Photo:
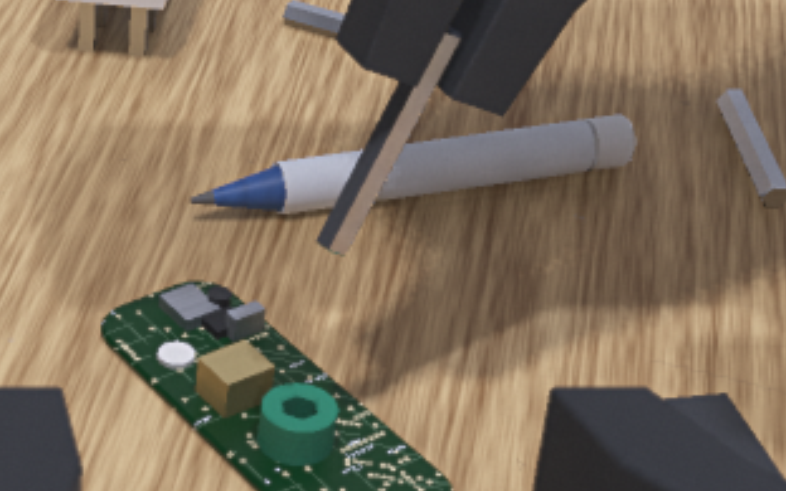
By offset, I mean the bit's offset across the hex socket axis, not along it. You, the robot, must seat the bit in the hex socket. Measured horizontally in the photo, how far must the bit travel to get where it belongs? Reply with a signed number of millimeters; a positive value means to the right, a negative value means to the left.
-1 mm

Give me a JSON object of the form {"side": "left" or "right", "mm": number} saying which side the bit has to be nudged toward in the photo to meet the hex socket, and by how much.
{"side": "left", "mm": 1}

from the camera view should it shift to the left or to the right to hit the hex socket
to the left

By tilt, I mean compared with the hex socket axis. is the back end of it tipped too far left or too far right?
right

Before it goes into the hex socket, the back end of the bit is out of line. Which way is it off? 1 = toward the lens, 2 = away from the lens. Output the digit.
2

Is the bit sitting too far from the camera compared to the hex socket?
Yes

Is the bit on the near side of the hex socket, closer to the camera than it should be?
No

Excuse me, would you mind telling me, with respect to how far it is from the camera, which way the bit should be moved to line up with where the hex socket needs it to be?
Nearer the camera
